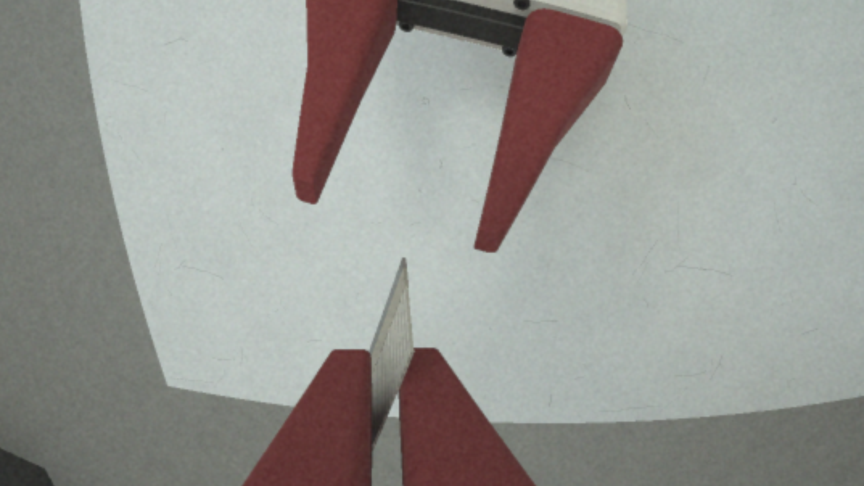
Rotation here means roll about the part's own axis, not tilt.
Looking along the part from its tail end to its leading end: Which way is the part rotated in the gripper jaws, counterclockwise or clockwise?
Clockwise
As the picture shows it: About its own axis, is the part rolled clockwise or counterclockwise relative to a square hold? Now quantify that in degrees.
Clockwise, 18°
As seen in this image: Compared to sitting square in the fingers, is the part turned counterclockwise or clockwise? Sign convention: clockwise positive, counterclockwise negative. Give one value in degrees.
+18
